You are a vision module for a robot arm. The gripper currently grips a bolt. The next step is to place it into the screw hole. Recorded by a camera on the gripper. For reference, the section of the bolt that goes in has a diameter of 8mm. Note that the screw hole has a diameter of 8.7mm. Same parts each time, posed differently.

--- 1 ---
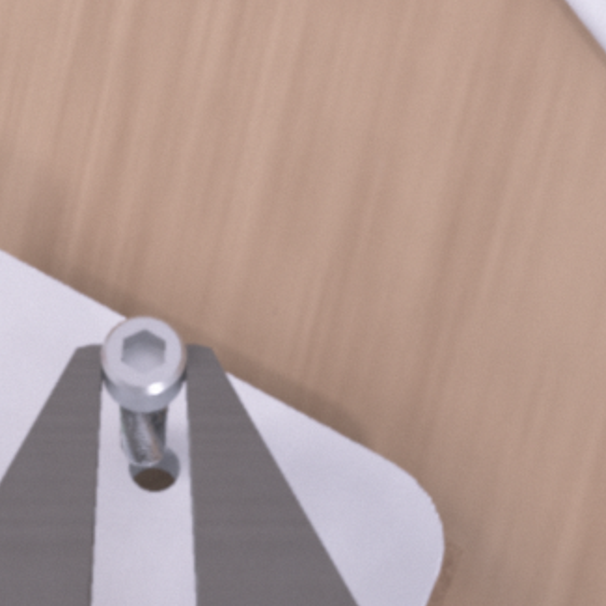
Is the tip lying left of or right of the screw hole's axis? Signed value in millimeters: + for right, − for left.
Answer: -1.9
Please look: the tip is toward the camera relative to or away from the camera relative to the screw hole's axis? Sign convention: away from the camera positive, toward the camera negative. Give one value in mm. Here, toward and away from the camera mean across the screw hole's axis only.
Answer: 3.2
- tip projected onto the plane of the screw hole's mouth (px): [143, 449]
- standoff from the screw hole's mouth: 1.7 mm

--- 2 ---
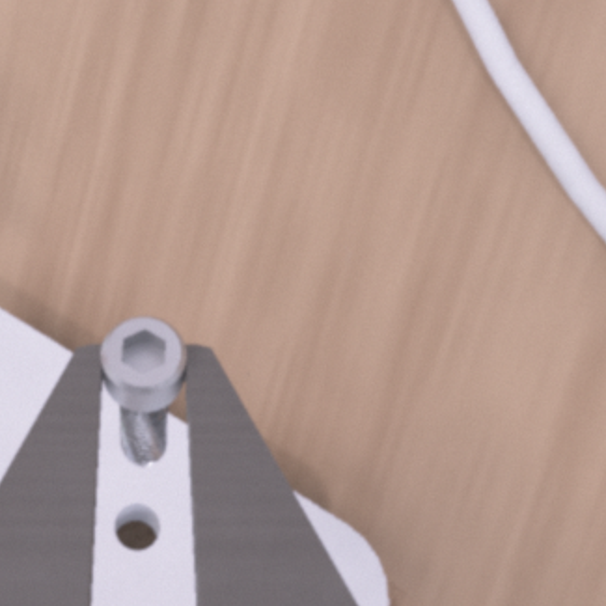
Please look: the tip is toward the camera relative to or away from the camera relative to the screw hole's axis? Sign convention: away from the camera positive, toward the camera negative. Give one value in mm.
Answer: 2.2
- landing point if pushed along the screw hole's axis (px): [137, 514]
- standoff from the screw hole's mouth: 29.9 mm

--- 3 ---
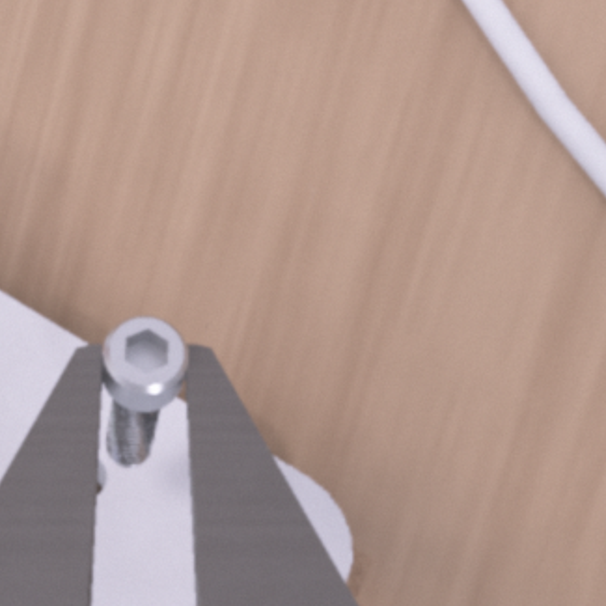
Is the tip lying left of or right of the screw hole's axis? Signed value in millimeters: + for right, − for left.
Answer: 7.4
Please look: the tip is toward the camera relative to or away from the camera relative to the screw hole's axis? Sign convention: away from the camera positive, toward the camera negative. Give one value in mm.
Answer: 0.8
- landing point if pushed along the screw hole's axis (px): [125, 474]
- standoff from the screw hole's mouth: 9.9 mm

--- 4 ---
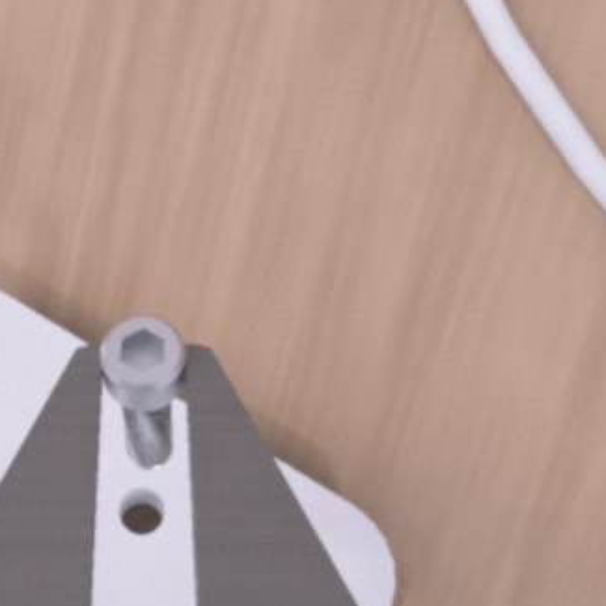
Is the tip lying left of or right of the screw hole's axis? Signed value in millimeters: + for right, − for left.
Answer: 1.4
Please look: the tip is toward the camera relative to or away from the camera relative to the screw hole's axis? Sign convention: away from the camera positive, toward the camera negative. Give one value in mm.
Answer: 0.7
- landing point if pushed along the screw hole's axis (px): [149, 507]
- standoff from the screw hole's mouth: 27.5 mm

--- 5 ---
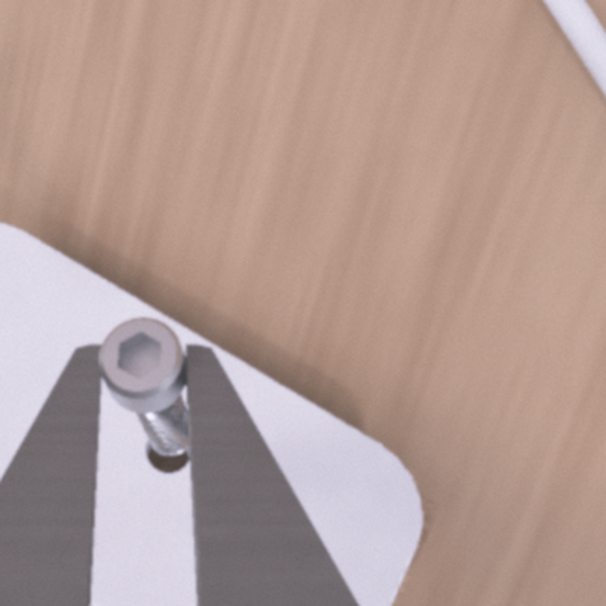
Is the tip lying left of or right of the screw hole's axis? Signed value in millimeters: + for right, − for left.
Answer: 0.2
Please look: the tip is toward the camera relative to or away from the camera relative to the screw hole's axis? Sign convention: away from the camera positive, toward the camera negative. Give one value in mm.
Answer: -3.7
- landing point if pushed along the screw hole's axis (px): [168, 469]
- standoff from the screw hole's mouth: 19.8 mm

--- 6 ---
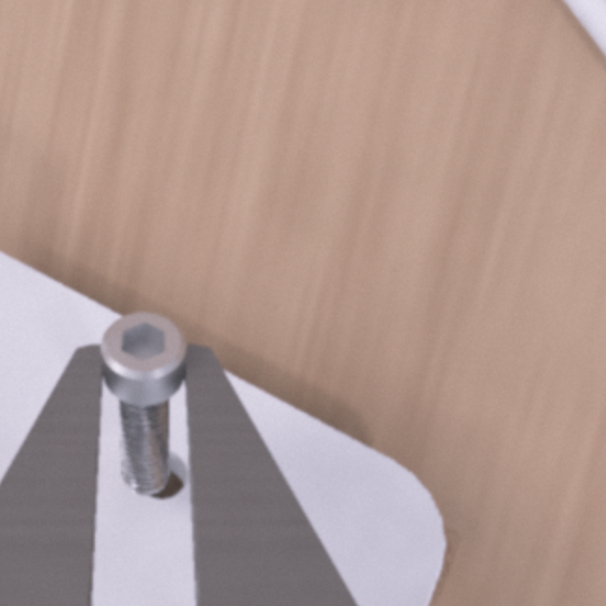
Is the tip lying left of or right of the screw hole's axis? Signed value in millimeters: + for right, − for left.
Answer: -2.7
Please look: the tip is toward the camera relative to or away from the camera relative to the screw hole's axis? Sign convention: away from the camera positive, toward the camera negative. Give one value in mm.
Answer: -2.9
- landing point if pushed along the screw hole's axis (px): [145, 490]
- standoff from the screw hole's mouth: 6.2 mm

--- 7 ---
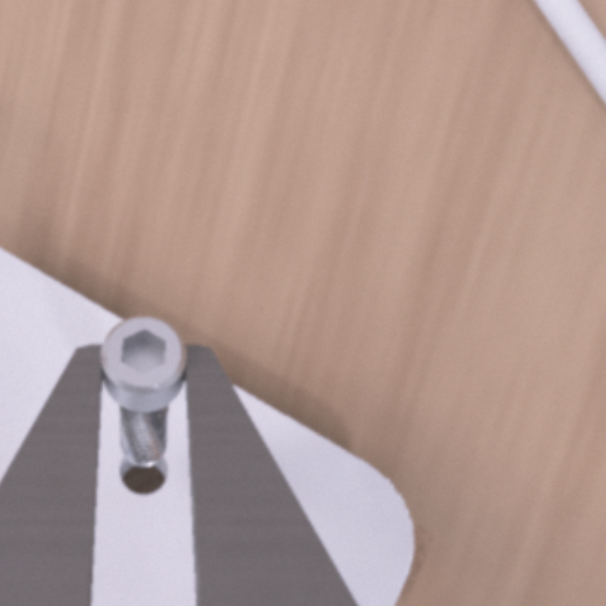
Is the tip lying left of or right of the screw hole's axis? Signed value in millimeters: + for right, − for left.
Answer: 0.0
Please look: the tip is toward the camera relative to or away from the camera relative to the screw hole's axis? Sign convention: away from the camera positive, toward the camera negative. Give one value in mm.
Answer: 0.0
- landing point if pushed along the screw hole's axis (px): [143, 470]
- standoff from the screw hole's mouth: 11.1 mm

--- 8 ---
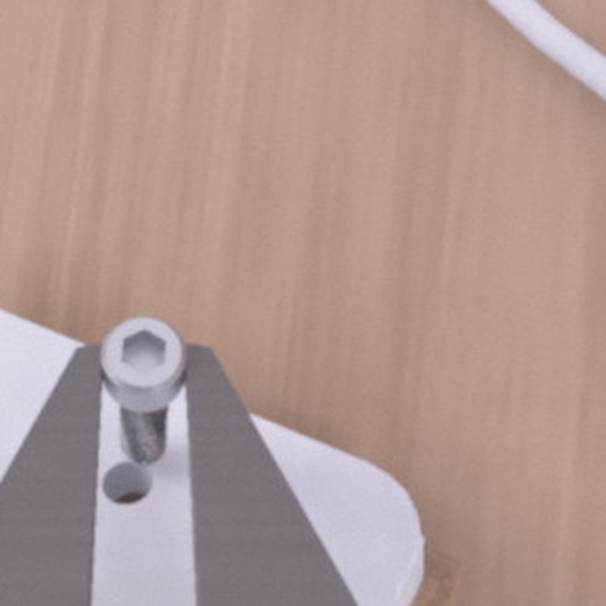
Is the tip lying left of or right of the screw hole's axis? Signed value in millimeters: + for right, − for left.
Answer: 3.8
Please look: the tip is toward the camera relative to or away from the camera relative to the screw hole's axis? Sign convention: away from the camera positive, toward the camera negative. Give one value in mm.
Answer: 3.4
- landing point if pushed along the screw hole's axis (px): [146, 461]
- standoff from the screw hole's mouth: 4.2 mm
